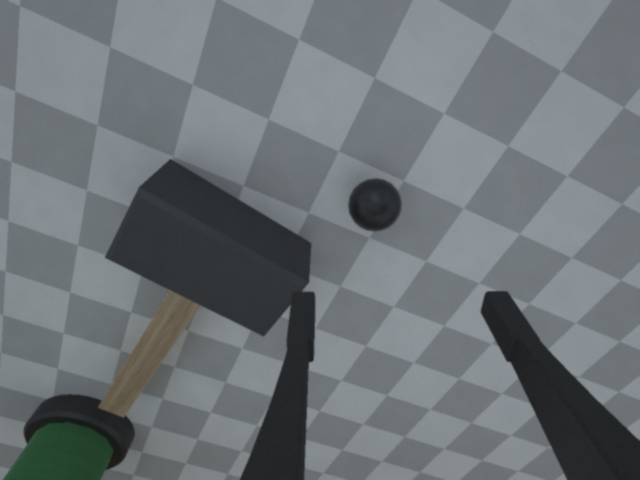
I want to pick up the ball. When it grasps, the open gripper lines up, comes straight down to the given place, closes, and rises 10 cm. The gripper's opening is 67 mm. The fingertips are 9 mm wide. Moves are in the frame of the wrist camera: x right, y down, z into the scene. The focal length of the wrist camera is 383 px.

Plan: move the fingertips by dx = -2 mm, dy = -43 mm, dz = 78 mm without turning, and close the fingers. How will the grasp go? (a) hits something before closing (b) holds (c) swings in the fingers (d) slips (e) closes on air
b

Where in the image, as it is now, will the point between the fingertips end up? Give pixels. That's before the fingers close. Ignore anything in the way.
(369, 210)
